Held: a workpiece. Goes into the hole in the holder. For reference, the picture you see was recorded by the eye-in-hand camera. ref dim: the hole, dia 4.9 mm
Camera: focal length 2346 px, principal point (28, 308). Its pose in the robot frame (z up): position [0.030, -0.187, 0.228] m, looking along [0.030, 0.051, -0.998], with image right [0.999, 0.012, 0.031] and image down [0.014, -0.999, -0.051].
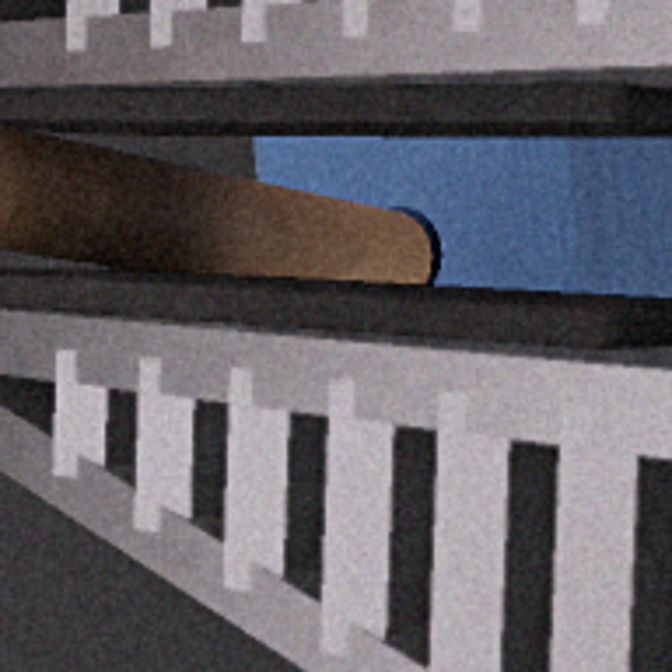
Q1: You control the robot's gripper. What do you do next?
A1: Swing the workpiece's back end 6° toward the bottom of the picture, pivoting on its tip. Move the workpiece 4.9 mm further from the camera. Then push it straight in.
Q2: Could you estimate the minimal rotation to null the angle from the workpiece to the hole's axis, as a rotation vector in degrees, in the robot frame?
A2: [4, 0, 4]
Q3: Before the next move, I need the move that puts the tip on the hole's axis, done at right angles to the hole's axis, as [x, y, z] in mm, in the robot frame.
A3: [-3.5, 0.5, -3.3]
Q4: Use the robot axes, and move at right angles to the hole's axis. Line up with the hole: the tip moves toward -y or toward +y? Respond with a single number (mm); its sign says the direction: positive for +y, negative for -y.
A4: 0.5
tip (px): (388, 261)
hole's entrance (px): (400, 254)
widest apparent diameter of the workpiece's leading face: 100 px
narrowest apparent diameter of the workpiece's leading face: 84 px
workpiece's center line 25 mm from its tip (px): (31, 193)
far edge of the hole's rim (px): (359, 254)
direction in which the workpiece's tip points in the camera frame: [0.66, 0.09, 0.74]
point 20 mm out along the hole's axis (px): (151, 254)
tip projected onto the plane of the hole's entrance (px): (484, 261)
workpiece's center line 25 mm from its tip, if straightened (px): (28, 261)
